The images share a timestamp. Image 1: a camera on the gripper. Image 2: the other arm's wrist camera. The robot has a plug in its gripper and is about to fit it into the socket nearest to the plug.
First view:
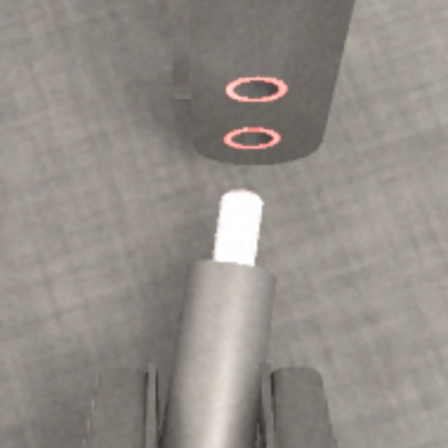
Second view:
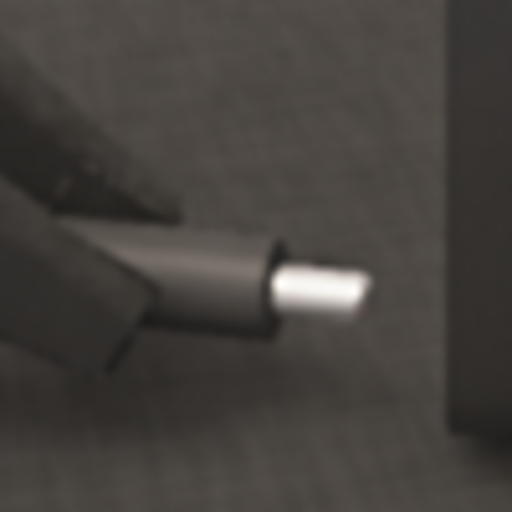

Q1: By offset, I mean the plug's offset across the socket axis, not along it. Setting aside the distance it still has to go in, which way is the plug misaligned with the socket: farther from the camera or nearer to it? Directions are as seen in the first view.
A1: Nearer
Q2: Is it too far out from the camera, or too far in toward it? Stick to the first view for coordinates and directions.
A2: Too far in toward the camera, 3 mm.
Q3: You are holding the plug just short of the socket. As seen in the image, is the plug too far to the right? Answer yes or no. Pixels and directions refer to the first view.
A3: No
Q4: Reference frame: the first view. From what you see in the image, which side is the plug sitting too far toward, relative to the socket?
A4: The left
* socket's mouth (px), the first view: [252, 138]
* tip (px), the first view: [242, 194]
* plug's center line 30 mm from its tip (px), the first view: [211, 418]
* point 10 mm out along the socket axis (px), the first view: [253, 207]
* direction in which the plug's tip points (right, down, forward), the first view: [0.14, -0.93, 0.33]
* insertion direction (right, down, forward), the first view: [-0.01, -0.94, 0.34]
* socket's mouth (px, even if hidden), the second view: [451, 336]
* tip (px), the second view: [369, 300]
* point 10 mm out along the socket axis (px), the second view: [362, 333]
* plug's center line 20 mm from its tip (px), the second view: [199, 282]
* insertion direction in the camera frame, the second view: [1.00, 0.03, 0.01]
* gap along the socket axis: 9 mm
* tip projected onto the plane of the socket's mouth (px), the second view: [451, 303]
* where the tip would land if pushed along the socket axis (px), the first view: [241, 129]
